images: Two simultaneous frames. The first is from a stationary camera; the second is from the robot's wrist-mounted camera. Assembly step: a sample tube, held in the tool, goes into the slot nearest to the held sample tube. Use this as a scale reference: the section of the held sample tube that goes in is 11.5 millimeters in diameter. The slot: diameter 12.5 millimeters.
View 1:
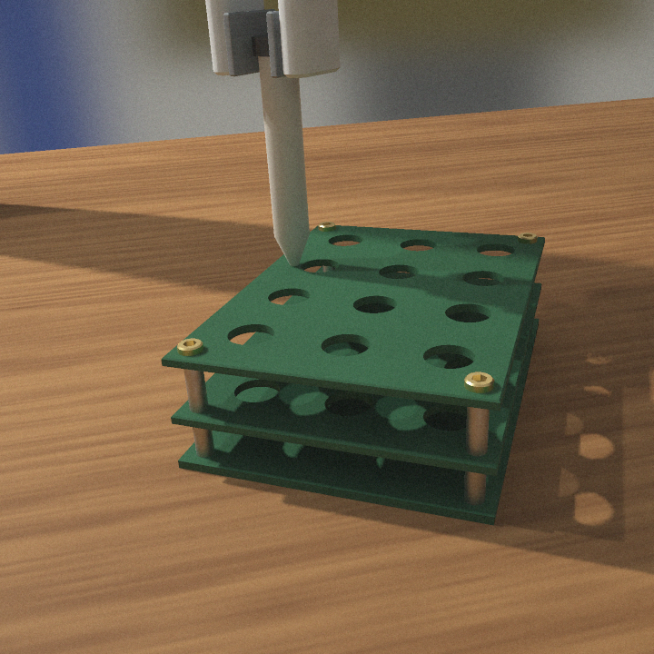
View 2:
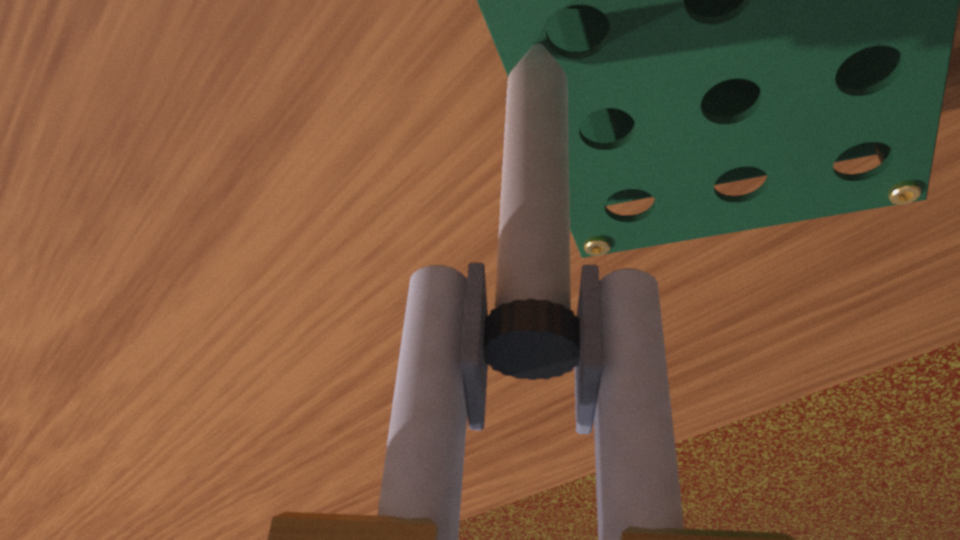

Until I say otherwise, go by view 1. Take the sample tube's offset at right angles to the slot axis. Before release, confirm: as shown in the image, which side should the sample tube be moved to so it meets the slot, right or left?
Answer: Right

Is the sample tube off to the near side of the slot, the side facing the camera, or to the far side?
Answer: far

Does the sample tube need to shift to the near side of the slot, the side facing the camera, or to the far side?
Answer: near
